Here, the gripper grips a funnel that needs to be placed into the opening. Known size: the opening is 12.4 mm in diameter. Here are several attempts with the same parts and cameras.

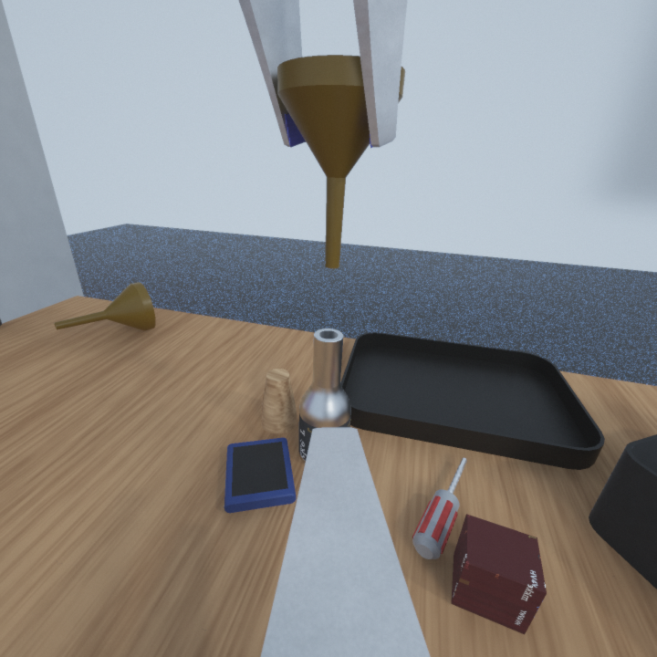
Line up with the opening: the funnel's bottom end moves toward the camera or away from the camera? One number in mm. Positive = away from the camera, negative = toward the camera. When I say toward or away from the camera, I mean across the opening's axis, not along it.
-0.3
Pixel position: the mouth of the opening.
(328, 334)
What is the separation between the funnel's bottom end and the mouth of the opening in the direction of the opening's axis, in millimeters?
45.2 mm

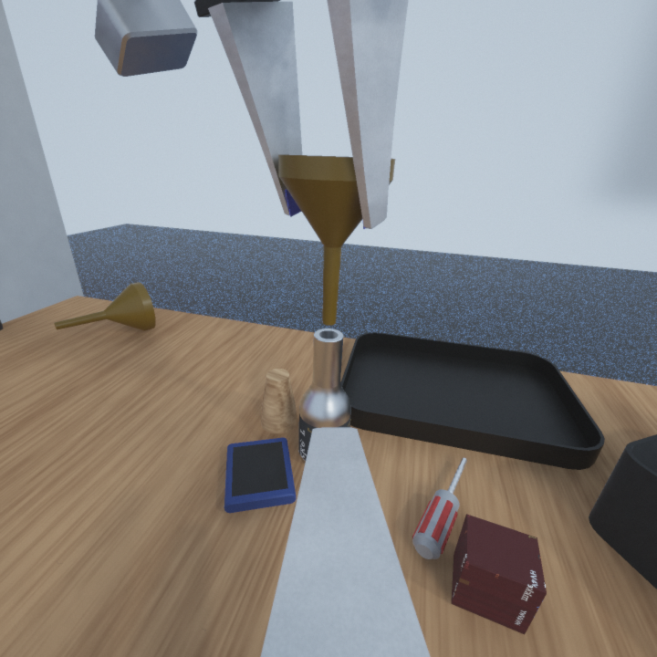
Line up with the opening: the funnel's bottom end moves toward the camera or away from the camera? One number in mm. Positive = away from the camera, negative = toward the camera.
0.0
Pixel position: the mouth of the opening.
(328, 334)
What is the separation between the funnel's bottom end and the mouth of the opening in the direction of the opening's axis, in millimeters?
8.8 mm

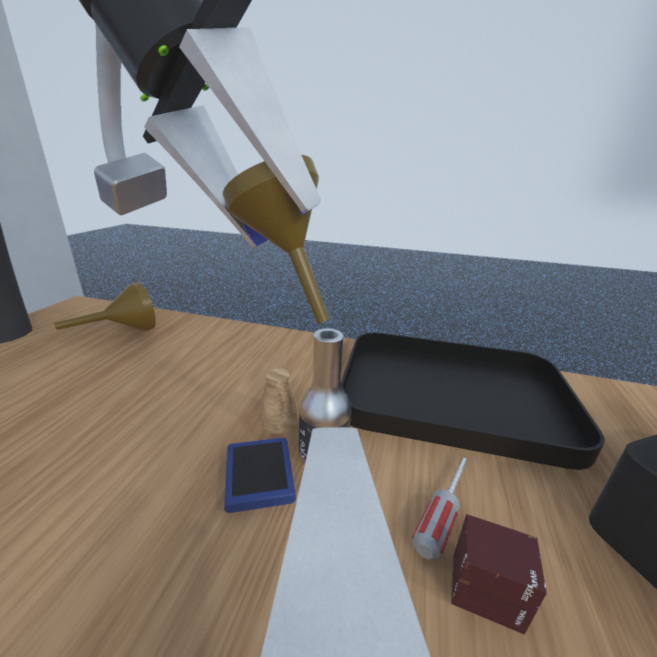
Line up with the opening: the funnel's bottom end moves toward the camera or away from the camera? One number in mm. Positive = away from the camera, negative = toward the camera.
-4.2
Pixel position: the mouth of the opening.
(328, 334)
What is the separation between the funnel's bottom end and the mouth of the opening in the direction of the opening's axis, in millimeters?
7.4 mm

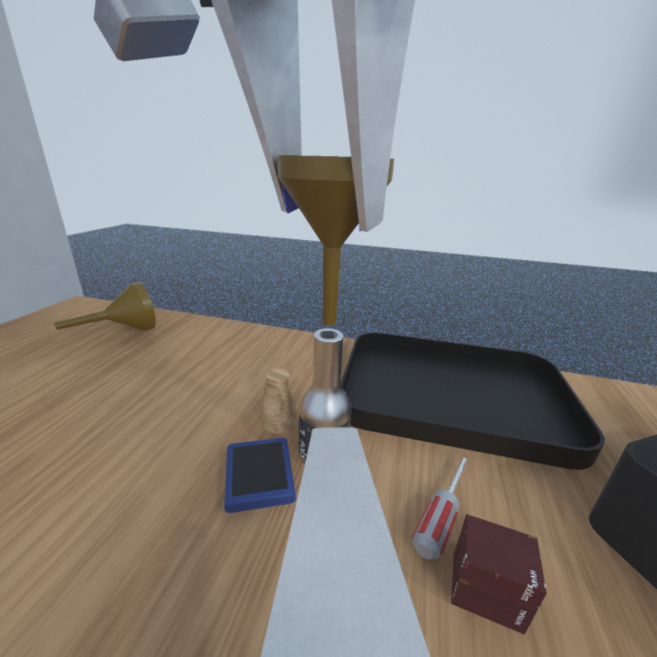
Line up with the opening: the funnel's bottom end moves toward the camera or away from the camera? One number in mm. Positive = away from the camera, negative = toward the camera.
0.3
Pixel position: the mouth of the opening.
(328, 334)
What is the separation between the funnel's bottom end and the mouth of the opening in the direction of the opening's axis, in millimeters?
8.6 mm

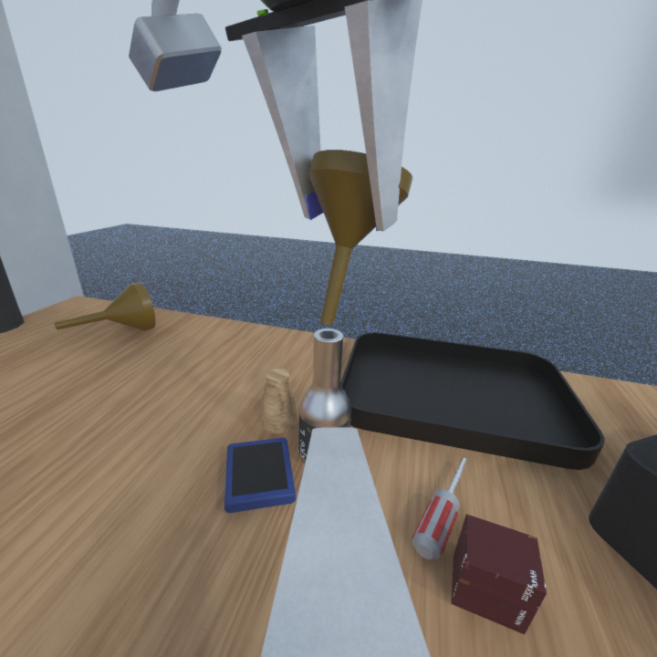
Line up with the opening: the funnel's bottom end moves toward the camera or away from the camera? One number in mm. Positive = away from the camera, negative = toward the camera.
-1.3
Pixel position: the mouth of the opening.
(328, 334)
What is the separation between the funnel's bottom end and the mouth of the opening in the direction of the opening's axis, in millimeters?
7.6 mm

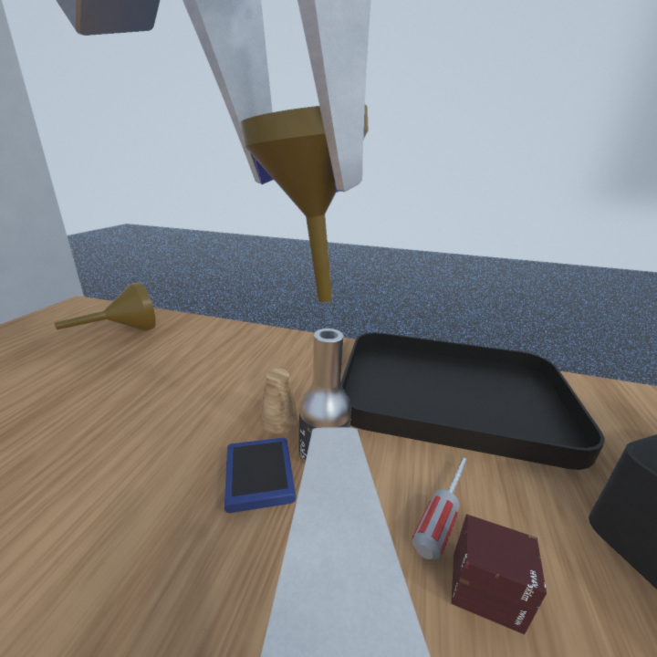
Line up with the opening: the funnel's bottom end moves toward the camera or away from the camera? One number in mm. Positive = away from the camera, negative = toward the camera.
7.3
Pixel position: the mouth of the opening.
(328, 334)
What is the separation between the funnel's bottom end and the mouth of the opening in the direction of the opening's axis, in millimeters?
27.1 mm

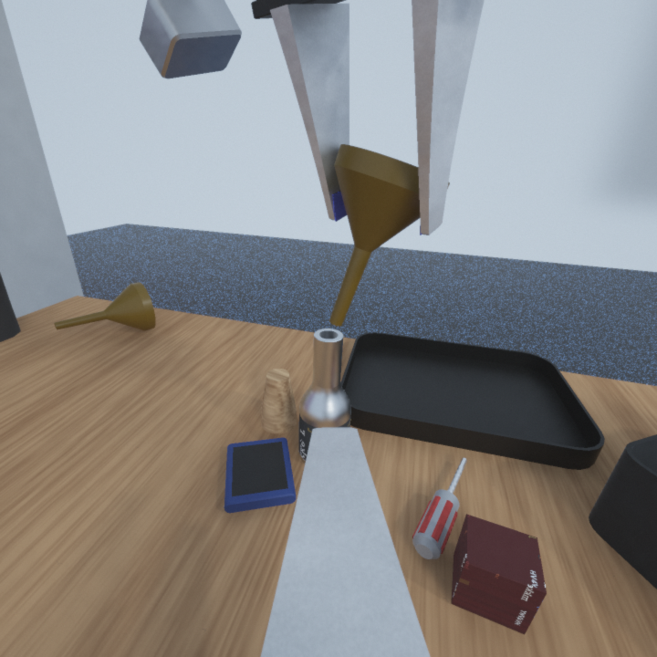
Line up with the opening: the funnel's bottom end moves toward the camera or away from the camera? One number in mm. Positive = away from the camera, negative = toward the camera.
2.8
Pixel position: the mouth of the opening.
(328, 334)
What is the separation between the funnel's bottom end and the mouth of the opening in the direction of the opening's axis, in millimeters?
9.9 mm
